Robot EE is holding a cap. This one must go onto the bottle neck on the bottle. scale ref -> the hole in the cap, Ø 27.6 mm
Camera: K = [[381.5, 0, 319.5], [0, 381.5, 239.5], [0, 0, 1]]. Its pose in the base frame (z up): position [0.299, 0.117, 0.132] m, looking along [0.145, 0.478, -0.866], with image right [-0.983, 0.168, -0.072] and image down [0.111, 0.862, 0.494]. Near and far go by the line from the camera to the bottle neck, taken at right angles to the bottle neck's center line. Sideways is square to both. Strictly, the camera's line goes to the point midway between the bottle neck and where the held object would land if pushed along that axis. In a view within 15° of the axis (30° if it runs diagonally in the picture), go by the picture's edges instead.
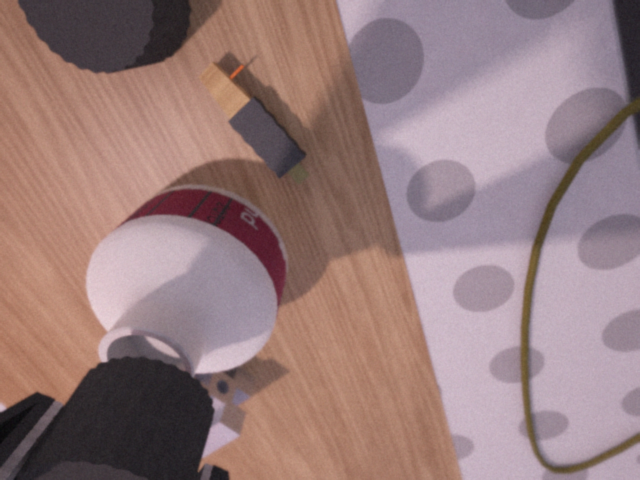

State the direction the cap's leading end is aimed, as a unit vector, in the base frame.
[0.05, -0.01, -1.00]
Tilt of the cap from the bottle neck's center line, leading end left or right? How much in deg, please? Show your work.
Leading end at (148, 402)
10 mm back along its center line: (131, 440)
If it were straight, that would be at (128, 440)
The difference has a component of 2.1 px right
At about 4.45 px/mm, that's 2.1 / 4.45 = 0.5 mm
Its tail end leans asin(0.5 / 10) = 3° that way, so its leading end points left
Final answer: left, 3 degrees
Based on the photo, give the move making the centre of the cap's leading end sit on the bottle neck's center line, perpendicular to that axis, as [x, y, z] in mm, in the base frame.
[5.5, -2.2, 0.0]
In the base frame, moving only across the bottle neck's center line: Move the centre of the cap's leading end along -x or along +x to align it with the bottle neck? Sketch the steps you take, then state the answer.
Move right ≈ -5.6 mm, along [-0.75, 0.66, 0.00]
Move to the far side ≈ 2.0 mm, along [0.66, 0.75, 0.00]
x: -5.6 × -0.75 + 2.0 × 0.66 = 5.5 mm
Final answer: +x
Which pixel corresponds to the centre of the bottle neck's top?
(145, 364)
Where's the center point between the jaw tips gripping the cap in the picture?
(128, 449)
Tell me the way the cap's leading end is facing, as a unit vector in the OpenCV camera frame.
[0.02, -0.50, 0.87]
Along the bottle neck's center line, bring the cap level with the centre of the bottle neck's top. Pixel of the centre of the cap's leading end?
(167, 368)
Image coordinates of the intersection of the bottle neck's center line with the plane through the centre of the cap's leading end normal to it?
(125, 398)
